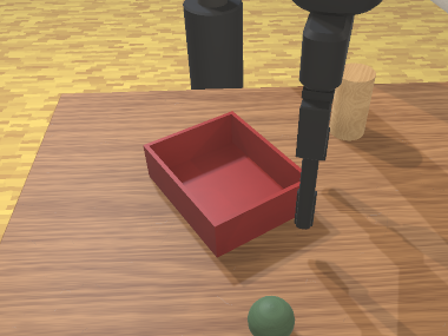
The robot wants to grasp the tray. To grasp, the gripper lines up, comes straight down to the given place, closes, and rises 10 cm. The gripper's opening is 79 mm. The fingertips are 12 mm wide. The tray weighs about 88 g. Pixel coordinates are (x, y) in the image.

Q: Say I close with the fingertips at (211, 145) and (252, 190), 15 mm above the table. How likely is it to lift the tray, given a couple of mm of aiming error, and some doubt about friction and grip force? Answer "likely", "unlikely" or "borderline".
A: unlikely
